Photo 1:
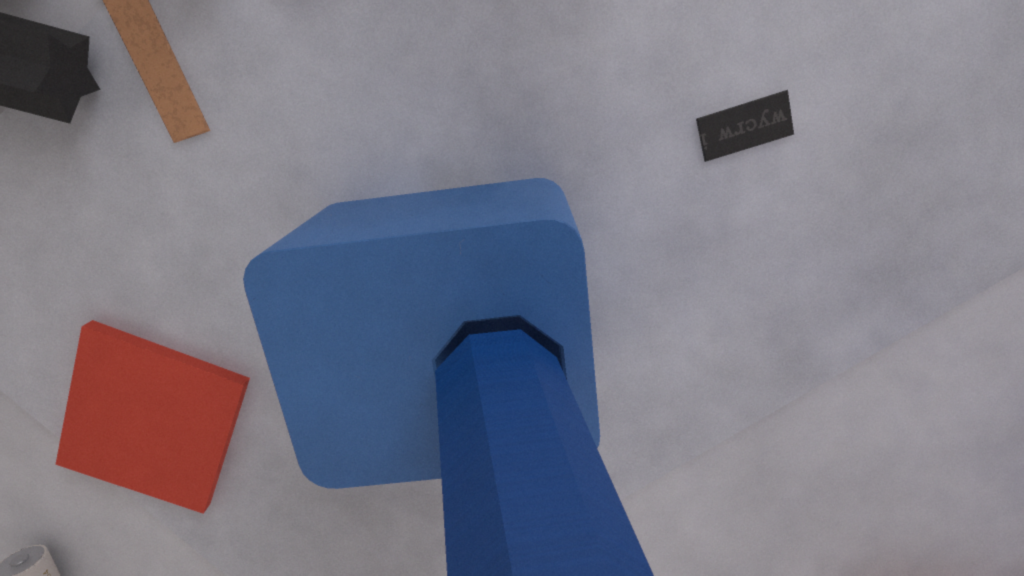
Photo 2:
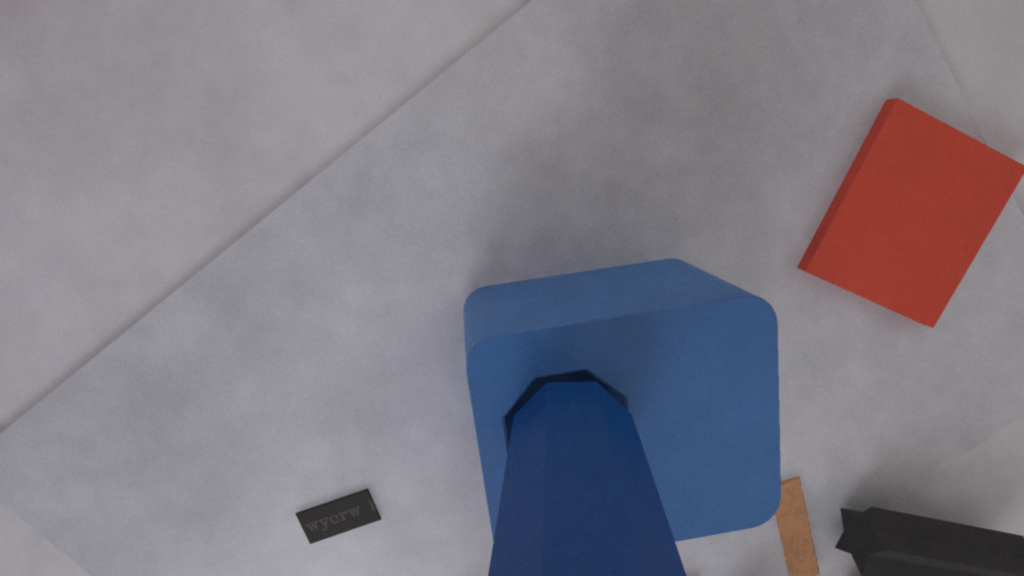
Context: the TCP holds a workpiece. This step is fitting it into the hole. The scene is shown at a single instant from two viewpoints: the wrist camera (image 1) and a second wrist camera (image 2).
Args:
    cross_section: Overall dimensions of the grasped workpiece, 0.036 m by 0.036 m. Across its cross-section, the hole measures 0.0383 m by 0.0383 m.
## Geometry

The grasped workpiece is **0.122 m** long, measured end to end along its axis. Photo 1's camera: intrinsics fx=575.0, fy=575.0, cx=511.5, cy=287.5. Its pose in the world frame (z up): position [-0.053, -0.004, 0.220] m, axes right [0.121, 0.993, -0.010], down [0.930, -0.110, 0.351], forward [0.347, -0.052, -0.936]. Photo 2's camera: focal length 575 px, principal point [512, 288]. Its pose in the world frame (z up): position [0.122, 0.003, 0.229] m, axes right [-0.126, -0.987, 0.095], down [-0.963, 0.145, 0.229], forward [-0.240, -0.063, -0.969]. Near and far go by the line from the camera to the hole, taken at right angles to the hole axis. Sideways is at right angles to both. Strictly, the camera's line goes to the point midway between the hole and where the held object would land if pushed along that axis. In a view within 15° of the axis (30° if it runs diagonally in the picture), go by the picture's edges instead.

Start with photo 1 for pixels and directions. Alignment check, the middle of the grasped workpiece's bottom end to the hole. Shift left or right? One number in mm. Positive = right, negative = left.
0.9

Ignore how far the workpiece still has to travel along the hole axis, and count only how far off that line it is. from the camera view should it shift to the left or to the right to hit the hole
to the right

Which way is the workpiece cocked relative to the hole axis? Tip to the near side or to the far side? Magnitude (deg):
2.0° to the near side

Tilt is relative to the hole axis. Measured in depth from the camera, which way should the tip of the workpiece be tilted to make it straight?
Away from the camera
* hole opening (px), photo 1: [500, 377]
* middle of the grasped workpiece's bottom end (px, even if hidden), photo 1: [497, 383]
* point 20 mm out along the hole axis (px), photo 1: [498, 414]
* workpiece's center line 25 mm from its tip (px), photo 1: [509, 434]
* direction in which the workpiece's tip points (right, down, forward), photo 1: [-0.15, -0.39, 0.91]
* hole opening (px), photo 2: [567, 431]
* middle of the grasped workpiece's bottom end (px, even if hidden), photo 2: [572, 435]
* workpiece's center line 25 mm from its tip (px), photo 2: [576, 476]
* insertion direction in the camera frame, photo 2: [-0.09, -0.23, 0.97]
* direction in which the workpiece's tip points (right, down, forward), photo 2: [0.07, -0.19, 0.98]
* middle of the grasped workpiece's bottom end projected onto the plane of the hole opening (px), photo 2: [570, 430]
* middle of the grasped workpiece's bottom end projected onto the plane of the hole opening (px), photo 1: [497, 377]

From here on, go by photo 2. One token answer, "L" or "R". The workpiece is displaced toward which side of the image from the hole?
R

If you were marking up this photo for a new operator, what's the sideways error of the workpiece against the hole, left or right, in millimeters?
Right, 0.9 mm

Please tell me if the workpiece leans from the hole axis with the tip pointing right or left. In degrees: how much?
7.8° right

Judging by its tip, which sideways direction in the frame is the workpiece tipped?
Right
